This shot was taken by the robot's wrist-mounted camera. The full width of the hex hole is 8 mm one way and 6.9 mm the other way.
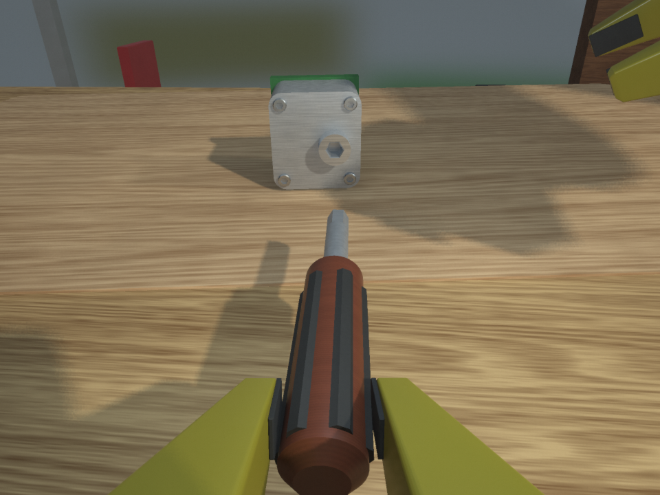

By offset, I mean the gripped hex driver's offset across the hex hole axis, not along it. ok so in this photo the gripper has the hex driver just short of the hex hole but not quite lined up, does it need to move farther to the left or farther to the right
farther to the right
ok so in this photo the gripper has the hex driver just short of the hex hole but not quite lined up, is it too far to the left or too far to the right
too far to the left
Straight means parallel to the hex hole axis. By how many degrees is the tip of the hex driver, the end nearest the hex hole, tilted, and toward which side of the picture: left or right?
4° to the right
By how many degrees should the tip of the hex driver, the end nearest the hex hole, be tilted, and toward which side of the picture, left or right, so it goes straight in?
4° to the left
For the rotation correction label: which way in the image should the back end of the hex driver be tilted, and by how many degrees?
Right, 4°
